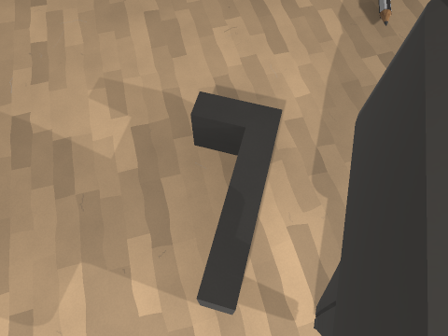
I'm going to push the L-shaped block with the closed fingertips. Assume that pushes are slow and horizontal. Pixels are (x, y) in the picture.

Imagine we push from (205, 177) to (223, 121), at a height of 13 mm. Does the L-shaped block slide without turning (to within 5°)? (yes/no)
no
